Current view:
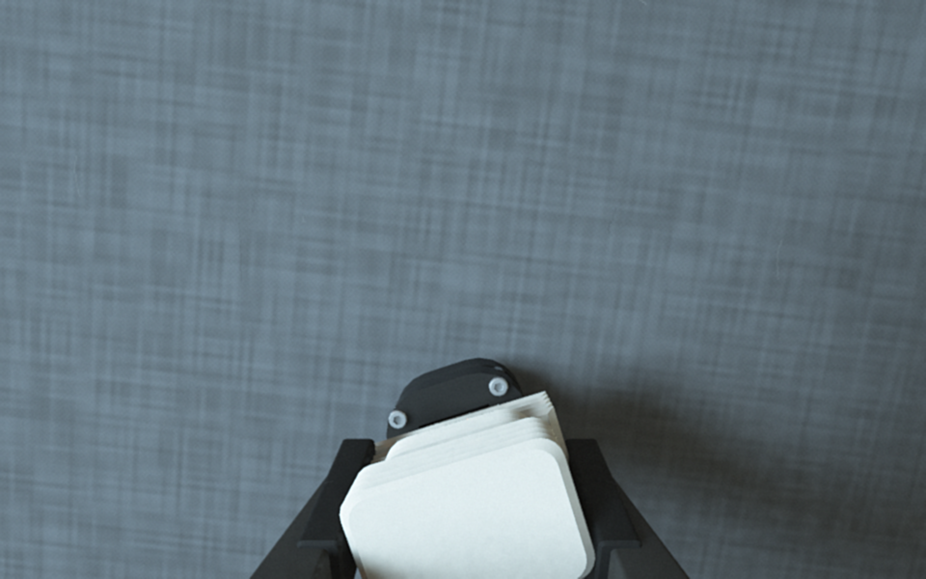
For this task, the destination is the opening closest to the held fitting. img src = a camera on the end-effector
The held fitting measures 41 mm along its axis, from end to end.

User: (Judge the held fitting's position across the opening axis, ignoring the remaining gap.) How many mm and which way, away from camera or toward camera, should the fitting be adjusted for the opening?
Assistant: 1.4 mm away from the camera.
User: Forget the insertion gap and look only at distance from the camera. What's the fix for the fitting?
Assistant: Move it away from the camera.
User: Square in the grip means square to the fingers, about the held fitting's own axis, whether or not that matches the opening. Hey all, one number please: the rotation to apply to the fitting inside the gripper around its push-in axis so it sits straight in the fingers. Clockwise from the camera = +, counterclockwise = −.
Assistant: 18°
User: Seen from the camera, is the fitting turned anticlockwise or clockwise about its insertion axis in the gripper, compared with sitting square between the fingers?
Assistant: Anticlockwise
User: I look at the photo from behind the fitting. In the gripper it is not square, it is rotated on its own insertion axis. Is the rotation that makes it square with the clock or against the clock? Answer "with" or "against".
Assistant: with
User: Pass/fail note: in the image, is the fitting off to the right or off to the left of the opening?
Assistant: Off to the right
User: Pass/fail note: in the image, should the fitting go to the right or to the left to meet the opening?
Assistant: To the left
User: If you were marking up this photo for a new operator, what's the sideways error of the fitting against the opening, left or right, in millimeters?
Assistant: Right, 2.3 mm
